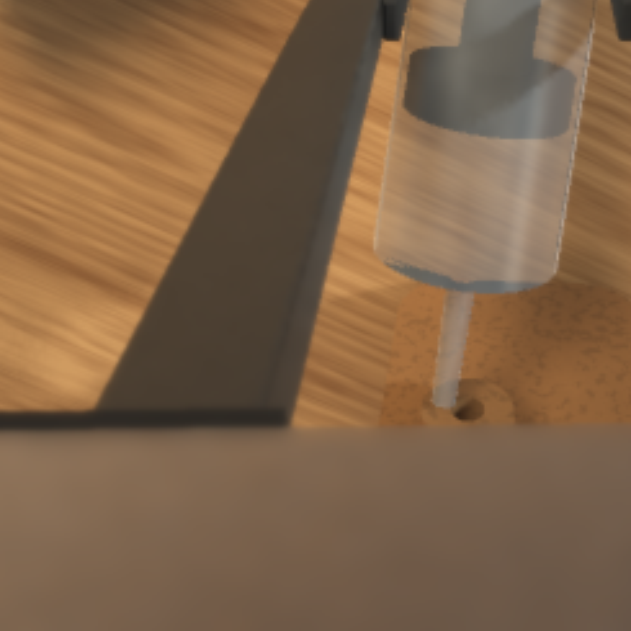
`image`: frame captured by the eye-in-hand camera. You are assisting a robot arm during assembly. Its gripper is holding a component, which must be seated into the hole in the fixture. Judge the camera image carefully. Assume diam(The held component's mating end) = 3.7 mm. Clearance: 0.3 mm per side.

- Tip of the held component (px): [443, 401]
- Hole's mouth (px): [467, 409]
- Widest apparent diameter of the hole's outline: 34 px
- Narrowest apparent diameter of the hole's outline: 24 px
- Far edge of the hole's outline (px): [468, 397]
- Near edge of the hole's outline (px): [467, 421]
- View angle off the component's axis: 62 degrees
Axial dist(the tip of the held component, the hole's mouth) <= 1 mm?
Yes
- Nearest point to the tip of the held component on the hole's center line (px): [468, 403]
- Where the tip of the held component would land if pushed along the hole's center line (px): [443, 407]
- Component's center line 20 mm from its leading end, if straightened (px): [451, 257]
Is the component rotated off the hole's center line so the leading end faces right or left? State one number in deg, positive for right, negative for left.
-5
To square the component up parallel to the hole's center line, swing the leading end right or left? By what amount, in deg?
5 degrees right
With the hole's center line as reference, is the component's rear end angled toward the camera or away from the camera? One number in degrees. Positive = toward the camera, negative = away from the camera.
-10
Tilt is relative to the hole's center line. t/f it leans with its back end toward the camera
false
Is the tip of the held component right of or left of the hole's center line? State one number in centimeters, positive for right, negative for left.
-0.31
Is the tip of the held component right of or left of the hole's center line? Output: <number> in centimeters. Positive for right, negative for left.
-0.31
